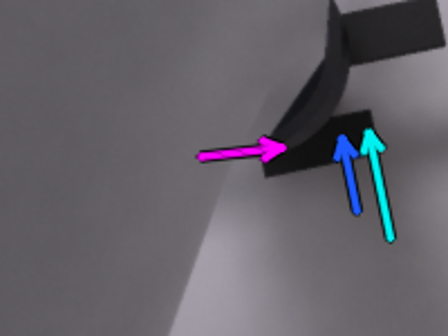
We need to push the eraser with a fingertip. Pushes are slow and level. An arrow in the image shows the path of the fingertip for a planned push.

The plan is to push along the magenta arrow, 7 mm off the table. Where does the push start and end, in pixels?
From [201, 156] to [281, 147]

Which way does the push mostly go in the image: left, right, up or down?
right

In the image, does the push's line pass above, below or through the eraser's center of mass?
Through it

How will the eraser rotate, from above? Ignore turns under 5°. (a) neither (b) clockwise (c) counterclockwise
a
